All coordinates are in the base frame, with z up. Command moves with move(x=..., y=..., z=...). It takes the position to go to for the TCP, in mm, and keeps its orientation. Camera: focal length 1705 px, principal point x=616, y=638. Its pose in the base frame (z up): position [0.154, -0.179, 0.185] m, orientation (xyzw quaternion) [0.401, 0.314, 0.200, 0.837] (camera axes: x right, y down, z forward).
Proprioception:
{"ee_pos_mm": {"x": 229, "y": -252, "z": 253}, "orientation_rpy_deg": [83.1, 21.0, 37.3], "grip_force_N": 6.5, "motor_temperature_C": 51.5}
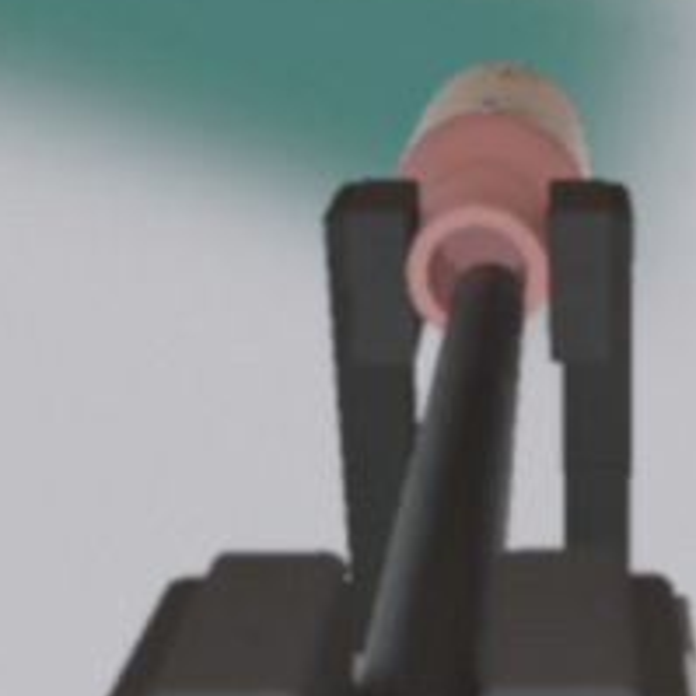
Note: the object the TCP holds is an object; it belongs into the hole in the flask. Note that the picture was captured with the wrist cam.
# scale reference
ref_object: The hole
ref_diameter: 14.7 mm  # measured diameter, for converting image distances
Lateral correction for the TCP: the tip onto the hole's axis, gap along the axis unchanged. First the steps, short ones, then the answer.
Now at {"x": 229, "y": -252, "z": 253}
Move by {"x": -2, "y": -1, "z": 1}
x: 229 - 2 = 227
y: -252 - 1 = -253
z: 253 + 1 = 254
Answer: move(x=227, y=-253, z=254)

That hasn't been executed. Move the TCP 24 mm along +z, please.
move(x=229, y=-252, z=277)
